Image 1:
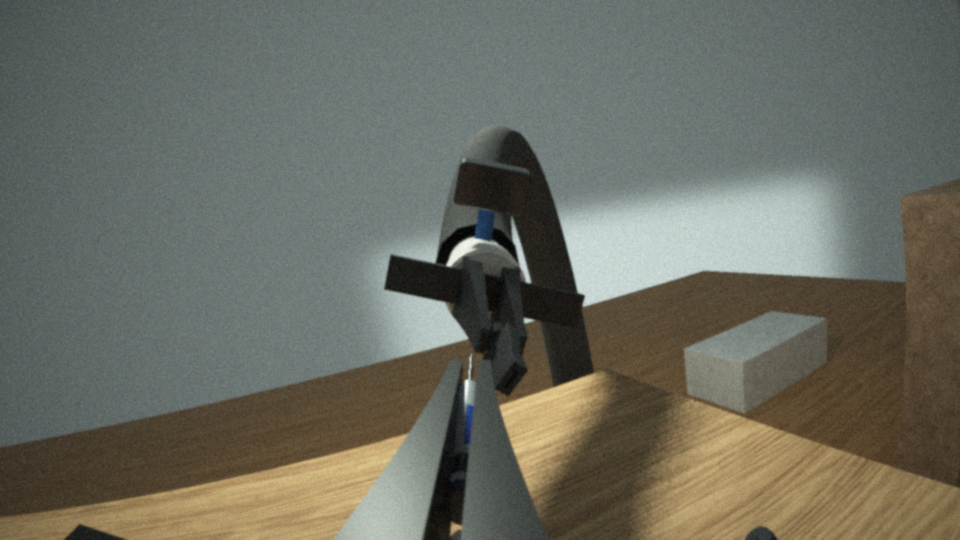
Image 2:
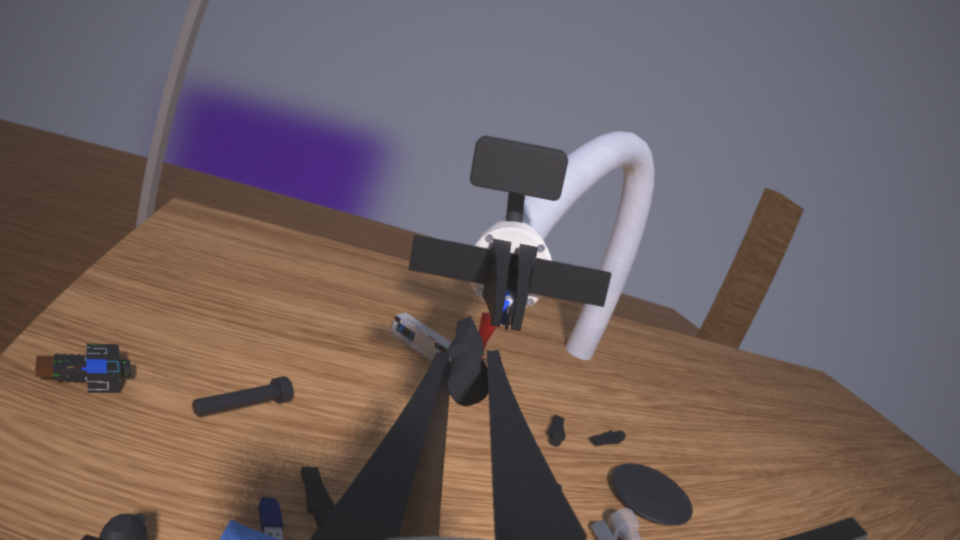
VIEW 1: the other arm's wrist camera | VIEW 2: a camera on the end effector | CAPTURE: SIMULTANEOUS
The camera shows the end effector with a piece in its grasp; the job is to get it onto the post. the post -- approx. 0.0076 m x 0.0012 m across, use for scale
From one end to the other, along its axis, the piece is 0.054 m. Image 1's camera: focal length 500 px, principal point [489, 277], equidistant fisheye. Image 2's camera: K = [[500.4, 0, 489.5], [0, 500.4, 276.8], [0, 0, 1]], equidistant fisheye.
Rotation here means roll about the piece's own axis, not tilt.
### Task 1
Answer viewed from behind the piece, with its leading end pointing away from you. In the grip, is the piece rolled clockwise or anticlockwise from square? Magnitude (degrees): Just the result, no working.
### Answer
22° anticlockwise

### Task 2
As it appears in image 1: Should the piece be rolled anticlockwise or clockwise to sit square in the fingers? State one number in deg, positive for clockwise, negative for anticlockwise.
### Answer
-22
